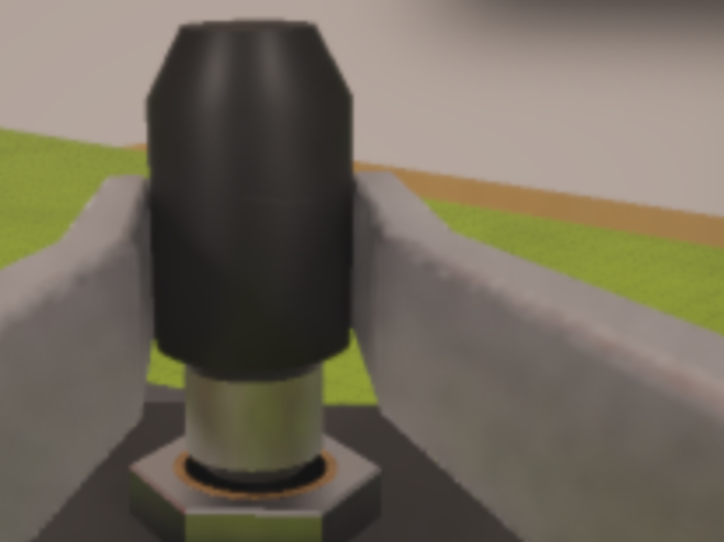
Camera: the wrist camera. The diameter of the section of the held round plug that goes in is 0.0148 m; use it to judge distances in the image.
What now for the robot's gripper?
It's lined up and straight, so slide it straight in.
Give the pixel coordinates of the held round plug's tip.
(255, 463)
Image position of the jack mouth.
(255, 465)
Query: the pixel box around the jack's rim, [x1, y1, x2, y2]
[183, 439, 327, 494]
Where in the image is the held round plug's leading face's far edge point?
(255, 445)
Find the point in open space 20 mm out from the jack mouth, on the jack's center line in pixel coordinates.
(256, 286)
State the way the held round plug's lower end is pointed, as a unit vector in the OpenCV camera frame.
[0.01, 0.95, 0.30]
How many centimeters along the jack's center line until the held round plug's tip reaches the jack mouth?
0.03 cm
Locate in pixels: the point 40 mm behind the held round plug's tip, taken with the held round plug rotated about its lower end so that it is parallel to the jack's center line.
(257, 89)
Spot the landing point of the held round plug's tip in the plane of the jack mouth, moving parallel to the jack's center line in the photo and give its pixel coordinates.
(255, 465)
